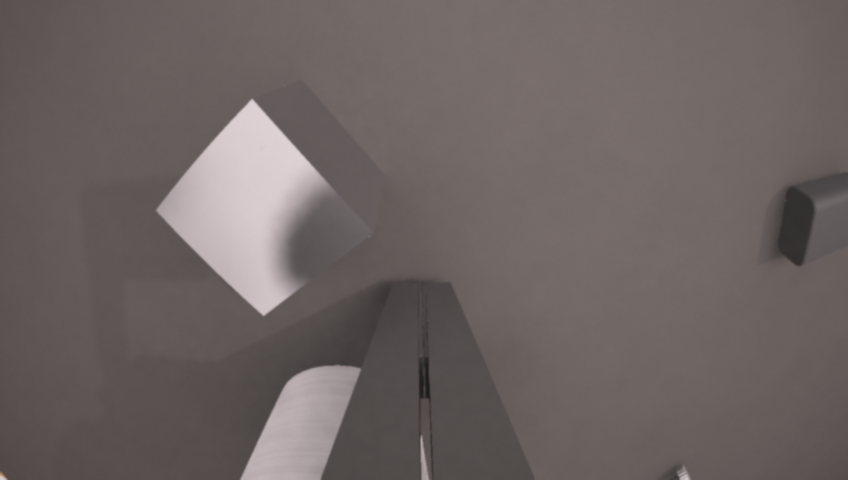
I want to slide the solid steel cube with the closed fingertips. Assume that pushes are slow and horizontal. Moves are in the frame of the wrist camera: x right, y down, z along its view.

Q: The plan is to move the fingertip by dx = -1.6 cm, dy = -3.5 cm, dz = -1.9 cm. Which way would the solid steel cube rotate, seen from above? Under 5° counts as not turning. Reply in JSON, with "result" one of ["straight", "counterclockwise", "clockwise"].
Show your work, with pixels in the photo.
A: The push goes from (422, 302) to (361, 182).
In the photo, it goes mostly up.
The center of mass is at (279, 189). Projected to the push's height, it's at (293, 173).
The push's line passes right of the center of mass.
Pushing up, right of the center of mass, turns it counterclockwise.
Answer: {"result": "counterclockwise"}

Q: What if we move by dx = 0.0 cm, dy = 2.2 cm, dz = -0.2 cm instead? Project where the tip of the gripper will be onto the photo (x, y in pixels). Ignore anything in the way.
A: (422, 371)

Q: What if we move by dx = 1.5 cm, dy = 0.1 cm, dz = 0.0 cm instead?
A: (470, 304)

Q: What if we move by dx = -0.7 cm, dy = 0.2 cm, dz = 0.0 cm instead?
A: (400, 309)

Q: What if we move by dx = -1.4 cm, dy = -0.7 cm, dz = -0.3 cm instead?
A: (375, 281)

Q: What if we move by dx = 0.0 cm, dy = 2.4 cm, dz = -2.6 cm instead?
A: (421, 406)

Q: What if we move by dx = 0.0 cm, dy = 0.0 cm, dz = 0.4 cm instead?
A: (422, 300)
